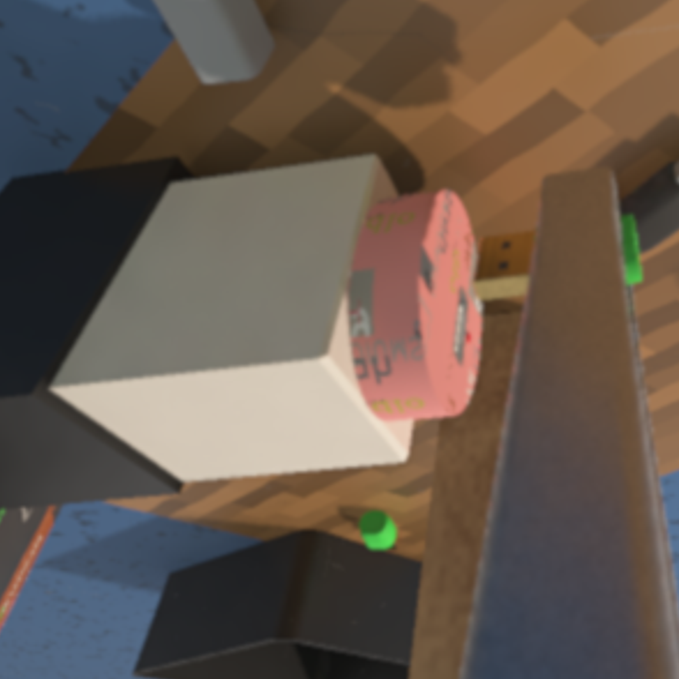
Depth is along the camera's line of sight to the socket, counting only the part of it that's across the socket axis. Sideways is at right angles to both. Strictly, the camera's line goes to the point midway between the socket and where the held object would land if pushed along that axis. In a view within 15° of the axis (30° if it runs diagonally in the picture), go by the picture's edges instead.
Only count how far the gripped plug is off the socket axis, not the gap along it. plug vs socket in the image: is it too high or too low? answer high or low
high
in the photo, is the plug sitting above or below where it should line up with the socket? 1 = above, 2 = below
1
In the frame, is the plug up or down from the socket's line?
It's up from the line in the frame.
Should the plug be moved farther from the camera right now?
Yes
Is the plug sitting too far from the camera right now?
No
